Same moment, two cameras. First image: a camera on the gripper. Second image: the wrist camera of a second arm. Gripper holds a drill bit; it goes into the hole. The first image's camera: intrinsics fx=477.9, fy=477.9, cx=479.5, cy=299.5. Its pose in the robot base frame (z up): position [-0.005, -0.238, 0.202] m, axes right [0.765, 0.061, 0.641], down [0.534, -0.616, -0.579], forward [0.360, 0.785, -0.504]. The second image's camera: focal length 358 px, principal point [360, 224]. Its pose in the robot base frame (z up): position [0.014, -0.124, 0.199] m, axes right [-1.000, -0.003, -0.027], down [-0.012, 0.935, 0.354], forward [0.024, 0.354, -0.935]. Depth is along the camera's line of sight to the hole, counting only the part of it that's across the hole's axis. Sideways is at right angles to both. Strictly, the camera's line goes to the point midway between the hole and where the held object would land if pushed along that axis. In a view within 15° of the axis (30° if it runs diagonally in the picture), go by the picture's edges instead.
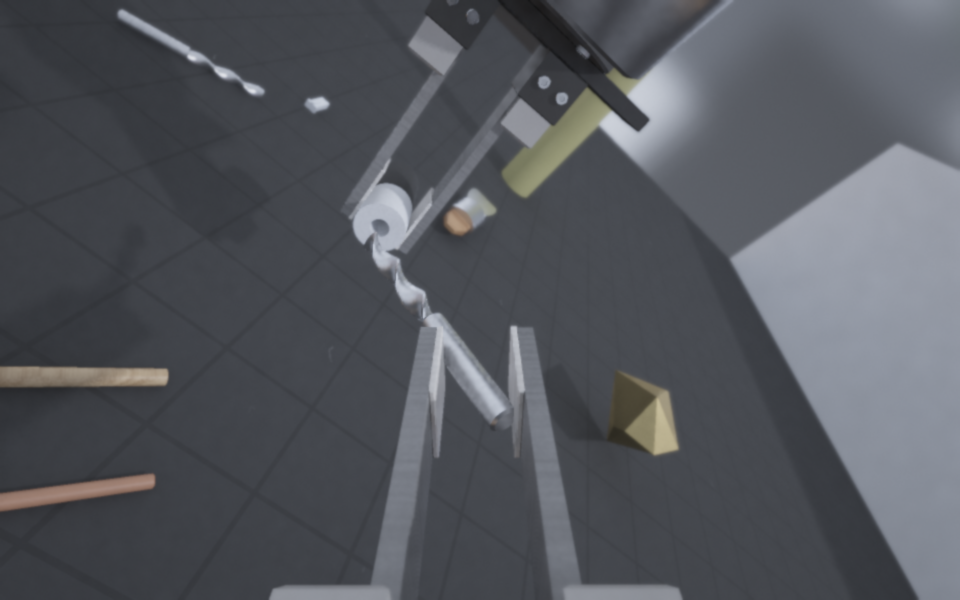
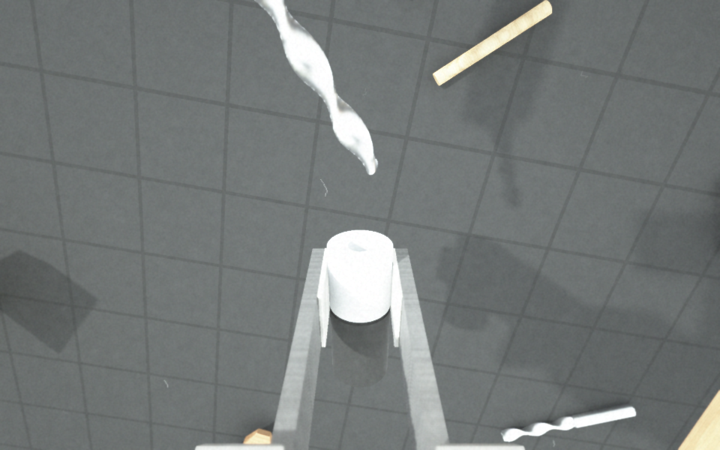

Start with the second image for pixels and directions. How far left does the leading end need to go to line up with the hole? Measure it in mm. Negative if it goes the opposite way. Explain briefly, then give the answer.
Leading end at [372, 166], hole at [360, 245]
Gap along the axis ≈ 26.9 mm
Pushed straight in, it lands at [370, 259]
Its miss has a component of 10.7 px right
Scale that way ≈ 3.47 px/mm
Offset = 10.7 / 3.47 = 3.1 mm
Answer: 3.1

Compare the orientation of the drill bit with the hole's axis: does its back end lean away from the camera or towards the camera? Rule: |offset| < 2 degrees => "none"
Towards

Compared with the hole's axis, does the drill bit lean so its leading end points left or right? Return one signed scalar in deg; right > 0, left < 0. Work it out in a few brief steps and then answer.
Leading end at [372, 166]
30 mm back along its center line: [302, 50]
If it were straight, that would be at [374, 26]
The difference has a component of 70.3 px left
At about 4.94 px/mm, that's 70.3 / 4.94 = 14.2 mm
Its back end leans asin(14.2 / 30) = 28° that way, so its leading end points right
Answer: 28

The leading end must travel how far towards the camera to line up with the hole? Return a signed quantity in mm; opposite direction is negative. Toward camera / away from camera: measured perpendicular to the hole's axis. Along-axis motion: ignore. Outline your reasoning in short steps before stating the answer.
The second image: leading end at [372, 166], hole at [360, 245]
The first image: leading end at [370, 240], hole at [379, 228]
Let g be the gap along the axis, d the offset away from the second image's camera, and s the offset to the right in the second image
s ≈ 3.1 mm
In the second image it looks 19.3 mm out along the axis: 0.87 g + 0.5 d - 0.01 s = 19.3
In the first image it looks 4.9 mm out along the axis: 0.46 g + 0.86 d - 0.21 s = 4.9
Solving: g = 26.7 mm, d = -7.8 mm
Answer: -7.8

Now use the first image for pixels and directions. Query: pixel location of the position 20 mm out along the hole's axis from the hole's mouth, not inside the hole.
[369, 252]

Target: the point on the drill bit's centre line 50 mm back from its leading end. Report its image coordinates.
[442, 336]

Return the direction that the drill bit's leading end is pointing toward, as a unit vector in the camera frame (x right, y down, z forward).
[-0.51, -0.58, 0.64]

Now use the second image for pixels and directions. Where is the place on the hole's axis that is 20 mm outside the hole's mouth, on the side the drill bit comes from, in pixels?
[360, 181]

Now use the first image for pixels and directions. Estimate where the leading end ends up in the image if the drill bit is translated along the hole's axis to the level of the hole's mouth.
[384, 207]

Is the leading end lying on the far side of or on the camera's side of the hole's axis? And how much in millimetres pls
Camera's side, 8.5 mm

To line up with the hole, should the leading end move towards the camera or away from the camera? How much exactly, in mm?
Away, 8.5 mm
